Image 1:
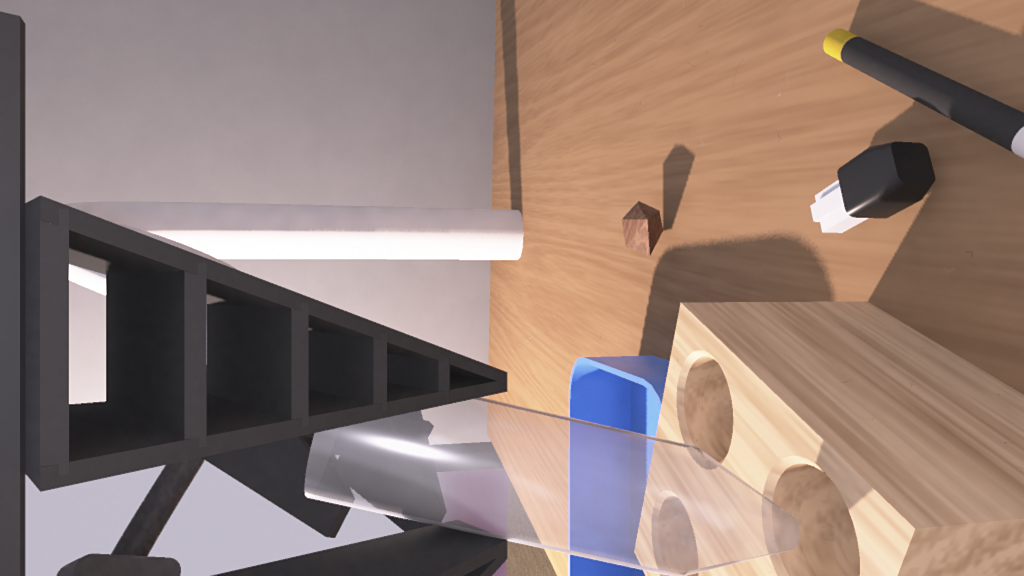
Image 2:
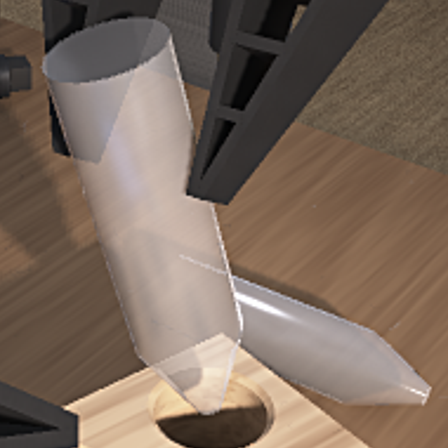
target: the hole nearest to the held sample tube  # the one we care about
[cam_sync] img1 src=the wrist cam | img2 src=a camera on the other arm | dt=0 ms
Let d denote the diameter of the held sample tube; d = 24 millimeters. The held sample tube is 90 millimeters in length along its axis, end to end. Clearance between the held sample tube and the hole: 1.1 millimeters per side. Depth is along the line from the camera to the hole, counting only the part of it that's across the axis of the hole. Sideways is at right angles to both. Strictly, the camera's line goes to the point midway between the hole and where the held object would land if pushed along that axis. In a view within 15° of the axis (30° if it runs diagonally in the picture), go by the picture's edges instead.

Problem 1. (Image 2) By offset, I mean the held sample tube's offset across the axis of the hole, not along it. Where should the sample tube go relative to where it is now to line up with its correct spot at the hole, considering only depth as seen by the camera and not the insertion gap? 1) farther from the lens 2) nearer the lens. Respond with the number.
1
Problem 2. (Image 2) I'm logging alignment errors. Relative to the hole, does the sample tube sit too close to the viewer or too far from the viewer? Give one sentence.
It sits too close to the viewer.
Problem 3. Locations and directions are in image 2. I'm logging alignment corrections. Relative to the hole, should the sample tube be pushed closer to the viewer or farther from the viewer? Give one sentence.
It should be pushed farther from the viewer.
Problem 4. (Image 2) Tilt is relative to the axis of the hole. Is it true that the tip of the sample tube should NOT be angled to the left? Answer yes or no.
no
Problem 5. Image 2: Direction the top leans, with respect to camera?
Toward the camera.
